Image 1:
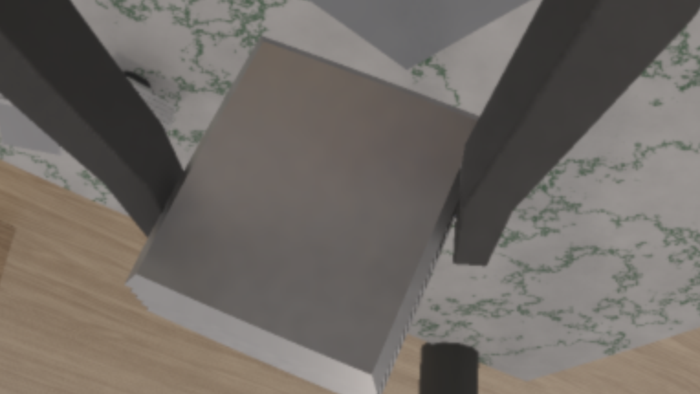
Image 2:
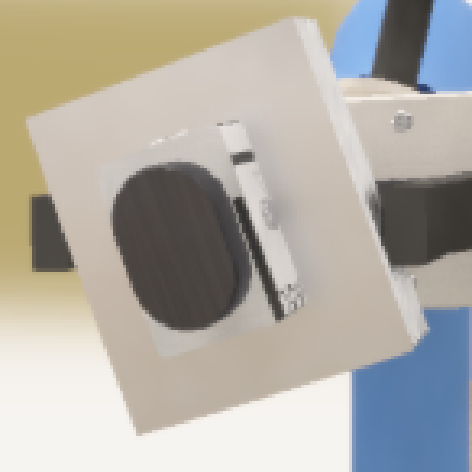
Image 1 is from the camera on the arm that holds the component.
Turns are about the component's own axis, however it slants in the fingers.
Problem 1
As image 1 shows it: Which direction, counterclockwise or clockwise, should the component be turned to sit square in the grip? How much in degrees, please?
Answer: 17.8 degrees counterclockwise
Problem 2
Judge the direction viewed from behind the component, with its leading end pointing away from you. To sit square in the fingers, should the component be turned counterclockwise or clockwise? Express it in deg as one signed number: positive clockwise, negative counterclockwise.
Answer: -17.8
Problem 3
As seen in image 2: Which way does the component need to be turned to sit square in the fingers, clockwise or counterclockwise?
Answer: Clockwise
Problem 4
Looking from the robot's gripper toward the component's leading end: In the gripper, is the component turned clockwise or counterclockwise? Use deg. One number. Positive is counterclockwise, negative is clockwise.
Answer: -17.8
